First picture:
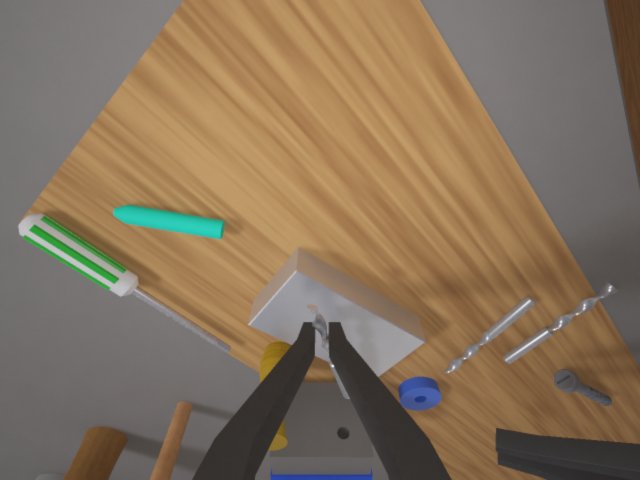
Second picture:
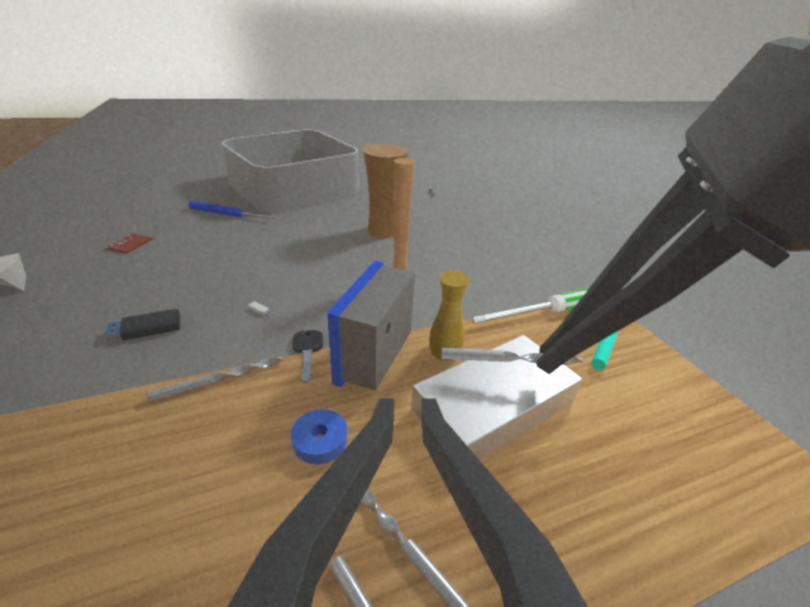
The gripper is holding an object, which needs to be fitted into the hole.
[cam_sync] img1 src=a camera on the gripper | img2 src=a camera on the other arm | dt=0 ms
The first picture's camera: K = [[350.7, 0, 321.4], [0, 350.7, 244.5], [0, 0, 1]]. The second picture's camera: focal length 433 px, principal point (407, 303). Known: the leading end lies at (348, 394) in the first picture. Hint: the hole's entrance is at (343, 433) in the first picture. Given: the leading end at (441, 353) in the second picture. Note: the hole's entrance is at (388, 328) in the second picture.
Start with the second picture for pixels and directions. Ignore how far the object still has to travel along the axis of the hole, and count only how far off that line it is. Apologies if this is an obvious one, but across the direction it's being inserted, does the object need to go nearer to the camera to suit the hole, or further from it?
nearer

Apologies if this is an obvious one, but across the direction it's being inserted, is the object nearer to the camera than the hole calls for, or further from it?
further

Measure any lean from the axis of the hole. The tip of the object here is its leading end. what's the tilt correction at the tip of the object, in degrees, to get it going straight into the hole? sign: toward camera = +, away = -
-9°

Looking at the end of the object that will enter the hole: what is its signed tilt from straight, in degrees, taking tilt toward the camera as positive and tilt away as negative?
9°

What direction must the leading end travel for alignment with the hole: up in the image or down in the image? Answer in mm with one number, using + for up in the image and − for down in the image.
5

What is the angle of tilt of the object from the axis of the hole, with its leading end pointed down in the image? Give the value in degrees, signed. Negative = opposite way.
13

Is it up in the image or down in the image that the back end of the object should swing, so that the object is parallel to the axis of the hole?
Down
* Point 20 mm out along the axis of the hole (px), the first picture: (344, 415)
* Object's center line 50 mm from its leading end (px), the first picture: (327, 345)
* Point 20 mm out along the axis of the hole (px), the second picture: (419, 337)
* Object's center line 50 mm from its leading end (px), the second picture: (528, 357)
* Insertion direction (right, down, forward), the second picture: [-0.94, -0.24, 0.26]
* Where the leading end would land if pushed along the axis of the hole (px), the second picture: (386, 337)
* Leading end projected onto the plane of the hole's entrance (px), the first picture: (346, 424)

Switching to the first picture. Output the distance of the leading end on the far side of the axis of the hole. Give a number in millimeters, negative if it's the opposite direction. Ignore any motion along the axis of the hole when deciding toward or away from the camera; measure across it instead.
5

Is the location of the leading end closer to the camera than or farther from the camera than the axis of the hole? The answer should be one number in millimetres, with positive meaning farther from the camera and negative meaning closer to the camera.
5
